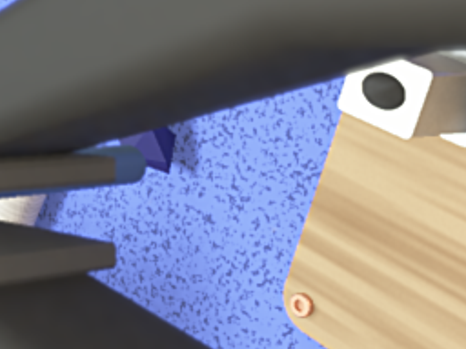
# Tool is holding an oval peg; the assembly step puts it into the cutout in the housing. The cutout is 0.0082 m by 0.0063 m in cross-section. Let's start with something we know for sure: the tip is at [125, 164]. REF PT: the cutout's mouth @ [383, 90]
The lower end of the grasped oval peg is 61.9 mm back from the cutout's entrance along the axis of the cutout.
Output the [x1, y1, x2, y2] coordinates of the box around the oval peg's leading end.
[106, 144, 146, 184]

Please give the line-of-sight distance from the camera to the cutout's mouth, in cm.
18.7 cm

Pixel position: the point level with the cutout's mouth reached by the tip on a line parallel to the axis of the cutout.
[392, 145]

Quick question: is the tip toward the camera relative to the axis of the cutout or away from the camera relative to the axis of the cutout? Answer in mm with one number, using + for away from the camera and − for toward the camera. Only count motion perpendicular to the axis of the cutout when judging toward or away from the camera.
-0.7

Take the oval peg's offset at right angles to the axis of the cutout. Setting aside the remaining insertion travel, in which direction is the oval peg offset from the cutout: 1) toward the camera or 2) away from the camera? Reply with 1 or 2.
1

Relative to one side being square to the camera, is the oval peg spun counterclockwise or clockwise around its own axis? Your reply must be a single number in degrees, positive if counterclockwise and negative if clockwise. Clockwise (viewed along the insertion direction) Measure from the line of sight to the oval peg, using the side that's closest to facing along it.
-9

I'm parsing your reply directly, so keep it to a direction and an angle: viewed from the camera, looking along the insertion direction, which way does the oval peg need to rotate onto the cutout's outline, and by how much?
clockwise 21°

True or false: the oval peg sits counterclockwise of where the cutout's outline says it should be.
True.

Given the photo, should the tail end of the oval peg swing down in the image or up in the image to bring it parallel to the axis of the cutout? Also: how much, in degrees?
1° up
